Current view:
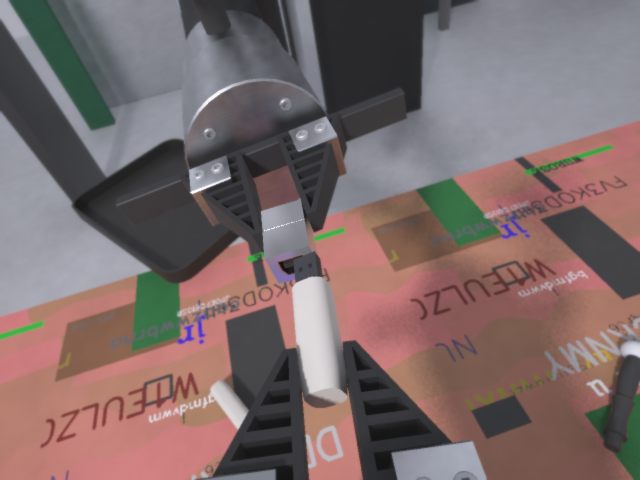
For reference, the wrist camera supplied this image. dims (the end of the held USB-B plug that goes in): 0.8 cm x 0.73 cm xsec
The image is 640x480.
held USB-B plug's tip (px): [308, 261]
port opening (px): [293, 265]
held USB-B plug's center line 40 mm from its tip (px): [322, 369]

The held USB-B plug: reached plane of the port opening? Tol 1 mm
yes
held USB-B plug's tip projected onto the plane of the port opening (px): [308, 259]

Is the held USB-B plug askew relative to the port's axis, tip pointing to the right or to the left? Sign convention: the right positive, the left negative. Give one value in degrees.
2

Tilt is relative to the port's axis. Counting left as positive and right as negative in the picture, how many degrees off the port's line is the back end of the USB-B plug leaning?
2°

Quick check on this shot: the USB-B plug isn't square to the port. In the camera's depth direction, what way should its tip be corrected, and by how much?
Toward the camera, 2°

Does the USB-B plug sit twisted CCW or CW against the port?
It sits twisted 11° CCW.

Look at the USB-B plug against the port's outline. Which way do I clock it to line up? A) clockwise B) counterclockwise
A

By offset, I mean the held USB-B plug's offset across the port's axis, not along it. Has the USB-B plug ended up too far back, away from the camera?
No
